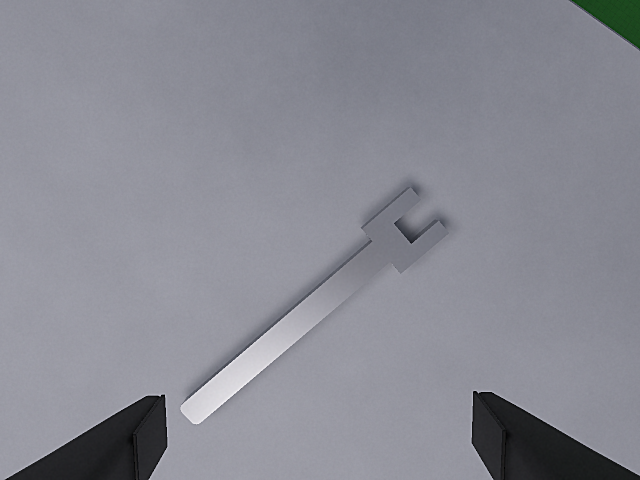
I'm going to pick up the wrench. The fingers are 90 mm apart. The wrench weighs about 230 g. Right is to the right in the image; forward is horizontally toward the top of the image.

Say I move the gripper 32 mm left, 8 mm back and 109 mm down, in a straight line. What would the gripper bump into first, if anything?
Nothing

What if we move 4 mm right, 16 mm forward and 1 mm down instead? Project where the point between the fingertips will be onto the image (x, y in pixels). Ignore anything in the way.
[332, 364]

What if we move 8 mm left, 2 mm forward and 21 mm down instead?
[295, 383]

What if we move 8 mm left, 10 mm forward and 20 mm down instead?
[296, 361]
